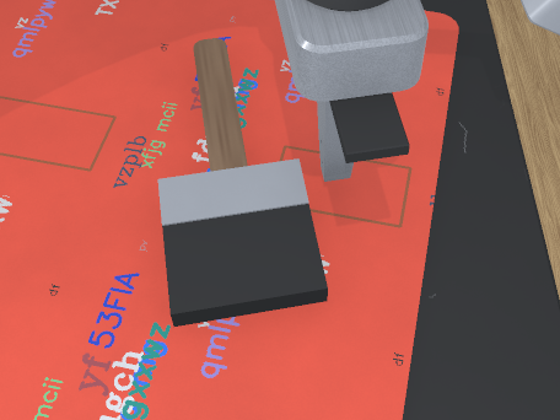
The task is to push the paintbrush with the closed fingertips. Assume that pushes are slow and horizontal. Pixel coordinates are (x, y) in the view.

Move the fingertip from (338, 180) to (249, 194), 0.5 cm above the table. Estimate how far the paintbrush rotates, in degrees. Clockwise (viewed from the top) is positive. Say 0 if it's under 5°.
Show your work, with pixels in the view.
In the view, it goes mostly left.
The center of mass is at (232, 193).
The push's line passes through the center of mass.
Pushing left, through the center of mass, slides it with almost no turn.
Answer: 0
